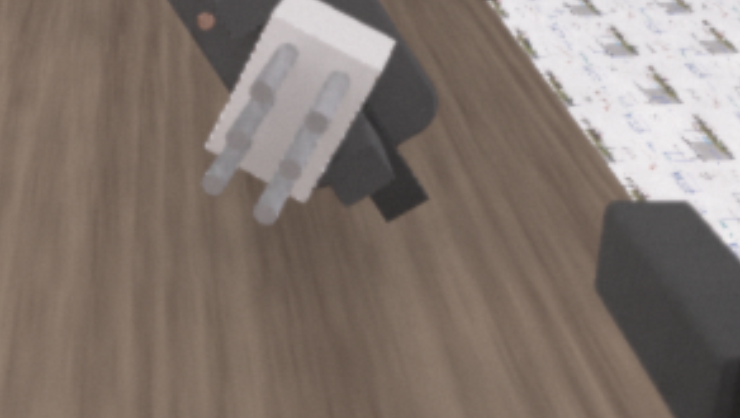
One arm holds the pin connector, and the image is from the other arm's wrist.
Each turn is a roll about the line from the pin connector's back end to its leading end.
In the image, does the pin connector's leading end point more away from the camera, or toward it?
toward
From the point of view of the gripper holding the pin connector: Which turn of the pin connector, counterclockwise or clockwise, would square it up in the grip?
counterclockwise
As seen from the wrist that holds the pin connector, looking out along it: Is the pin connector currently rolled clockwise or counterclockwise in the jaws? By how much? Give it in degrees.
31° clockwise
